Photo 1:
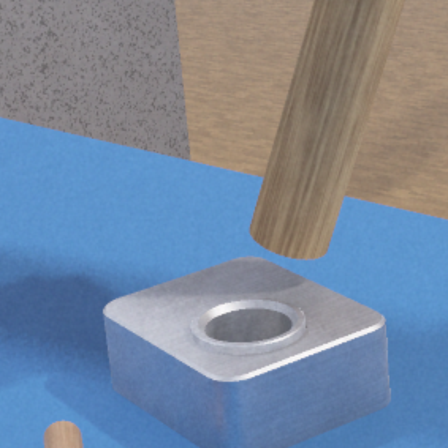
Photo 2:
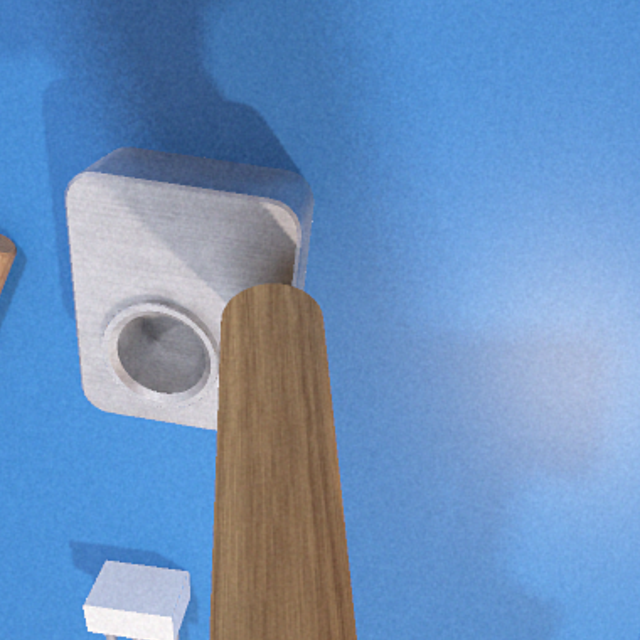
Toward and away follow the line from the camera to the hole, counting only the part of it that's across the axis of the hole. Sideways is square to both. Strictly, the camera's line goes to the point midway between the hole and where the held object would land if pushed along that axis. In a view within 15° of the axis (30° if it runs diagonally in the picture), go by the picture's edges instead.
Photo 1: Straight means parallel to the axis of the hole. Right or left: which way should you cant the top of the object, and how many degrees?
Left, 19 degrees
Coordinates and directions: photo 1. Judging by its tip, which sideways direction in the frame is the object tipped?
Left
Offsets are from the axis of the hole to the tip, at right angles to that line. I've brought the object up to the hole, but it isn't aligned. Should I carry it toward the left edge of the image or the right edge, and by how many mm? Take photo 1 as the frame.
The left edge, 15.0 mm
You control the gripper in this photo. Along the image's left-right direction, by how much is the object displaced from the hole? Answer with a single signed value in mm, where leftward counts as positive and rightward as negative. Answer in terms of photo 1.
-15.0 mm
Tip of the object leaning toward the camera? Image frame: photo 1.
No
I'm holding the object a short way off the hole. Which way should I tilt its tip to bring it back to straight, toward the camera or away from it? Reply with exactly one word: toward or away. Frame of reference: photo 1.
toward
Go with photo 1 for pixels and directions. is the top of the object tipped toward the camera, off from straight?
yes
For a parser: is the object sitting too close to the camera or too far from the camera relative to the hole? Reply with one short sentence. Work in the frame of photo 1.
It is too far from the camera.
